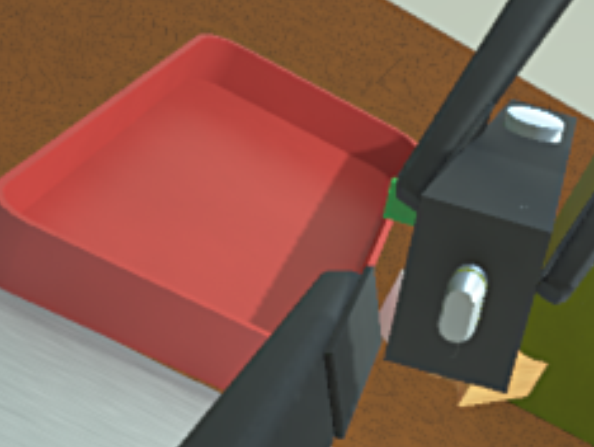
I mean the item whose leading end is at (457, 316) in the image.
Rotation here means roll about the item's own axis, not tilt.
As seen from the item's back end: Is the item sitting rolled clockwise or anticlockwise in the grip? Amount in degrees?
16 degrees clockwise

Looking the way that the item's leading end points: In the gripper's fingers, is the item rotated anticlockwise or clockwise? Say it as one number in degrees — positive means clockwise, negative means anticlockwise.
+16

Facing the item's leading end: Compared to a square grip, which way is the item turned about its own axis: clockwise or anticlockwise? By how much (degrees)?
16 degrees anticlockwise

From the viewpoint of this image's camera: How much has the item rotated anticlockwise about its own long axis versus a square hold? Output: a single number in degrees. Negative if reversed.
+16
